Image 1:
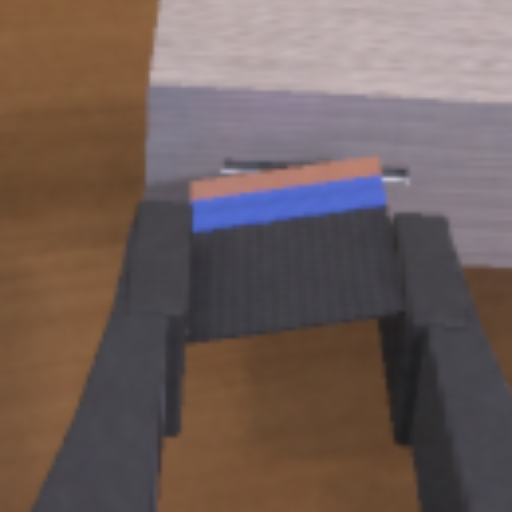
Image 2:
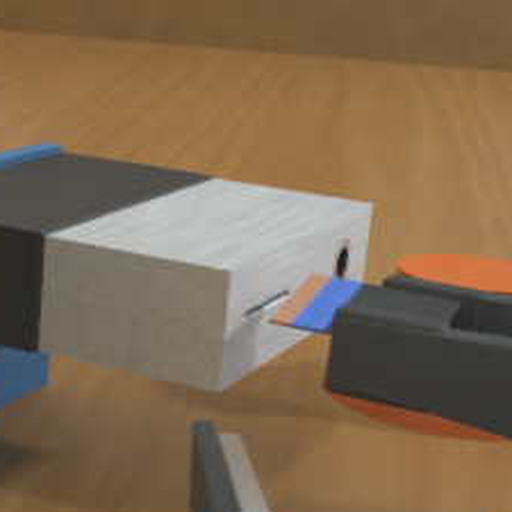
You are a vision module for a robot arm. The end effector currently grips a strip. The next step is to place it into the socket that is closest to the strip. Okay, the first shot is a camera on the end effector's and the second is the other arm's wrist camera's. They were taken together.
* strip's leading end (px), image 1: (285, 171)
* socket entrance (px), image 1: (315, 170)
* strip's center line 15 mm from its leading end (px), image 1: (289, 247)
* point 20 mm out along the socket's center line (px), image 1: (324, 271)
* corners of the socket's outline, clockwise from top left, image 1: (223, 161), (408, 170), (406, 179), (222, 170)
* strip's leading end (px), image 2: (291, 297)
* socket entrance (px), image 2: (267, 303)
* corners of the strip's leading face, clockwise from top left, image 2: (311, 273), (311, 277), (269, 322), (269, 319)
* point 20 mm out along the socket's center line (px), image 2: (371, 324)
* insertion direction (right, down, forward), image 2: [-0.86, -0.21, 0.46]
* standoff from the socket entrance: 0.58 cm
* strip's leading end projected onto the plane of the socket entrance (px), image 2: (261, 291)
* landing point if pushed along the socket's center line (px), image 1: (284, 145)
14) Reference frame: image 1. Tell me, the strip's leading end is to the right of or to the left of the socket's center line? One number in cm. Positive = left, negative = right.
+0.34
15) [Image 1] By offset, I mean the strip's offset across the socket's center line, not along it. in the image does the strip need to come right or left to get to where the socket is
right
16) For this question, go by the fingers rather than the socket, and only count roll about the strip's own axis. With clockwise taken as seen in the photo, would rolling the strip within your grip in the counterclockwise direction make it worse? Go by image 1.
Yes
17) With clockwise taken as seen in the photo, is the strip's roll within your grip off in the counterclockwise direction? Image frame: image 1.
Yes
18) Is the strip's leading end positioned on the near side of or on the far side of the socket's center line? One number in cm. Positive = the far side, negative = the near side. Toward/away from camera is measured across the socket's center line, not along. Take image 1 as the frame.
-0.36
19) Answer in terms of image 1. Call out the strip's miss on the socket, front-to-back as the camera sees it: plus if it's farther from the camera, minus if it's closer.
-3.6 mm
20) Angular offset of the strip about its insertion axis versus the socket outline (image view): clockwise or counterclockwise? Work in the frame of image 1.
counterclockwise
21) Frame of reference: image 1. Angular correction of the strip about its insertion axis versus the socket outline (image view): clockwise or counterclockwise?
clockwise
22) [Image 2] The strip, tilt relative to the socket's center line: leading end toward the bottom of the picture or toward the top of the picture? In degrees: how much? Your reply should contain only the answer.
0°
